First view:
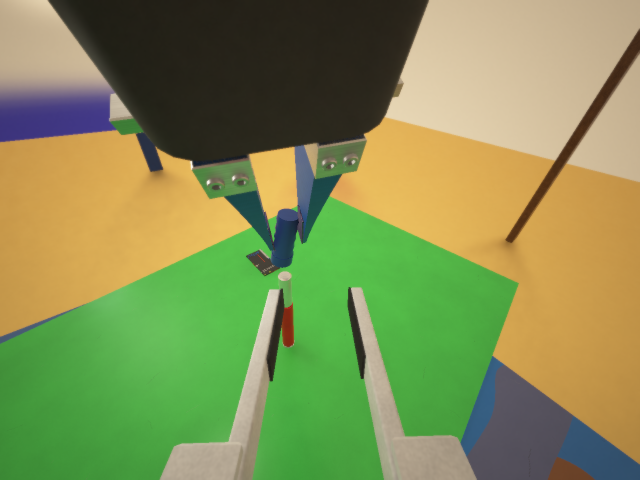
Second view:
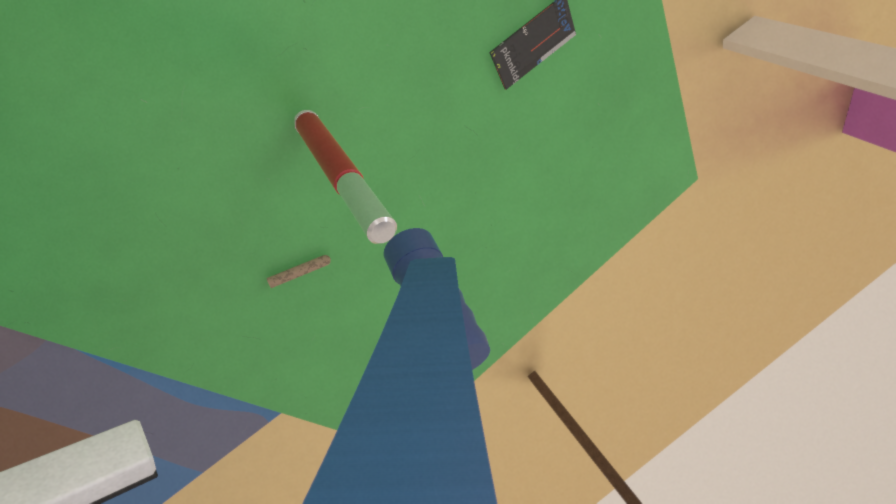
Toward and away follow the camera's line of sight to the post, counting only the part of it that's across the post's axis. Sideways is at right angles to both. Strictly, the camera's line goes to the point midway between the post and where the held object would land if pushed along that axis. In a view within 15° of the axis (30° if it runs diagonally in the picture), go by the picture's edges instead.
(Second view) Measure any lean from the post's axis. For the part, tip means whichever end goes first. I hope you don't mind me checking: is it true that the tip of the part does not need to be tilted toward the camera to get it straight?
Yes
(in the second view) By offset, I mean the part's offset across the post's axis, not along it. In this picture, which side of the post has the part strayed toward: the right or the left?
It has strayed toward the right.
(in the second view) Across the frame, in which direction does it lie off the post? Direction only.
right
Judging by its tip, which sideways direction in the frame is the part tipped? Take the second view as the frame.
Right
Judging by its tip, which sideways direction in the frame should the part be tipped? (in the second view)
Left
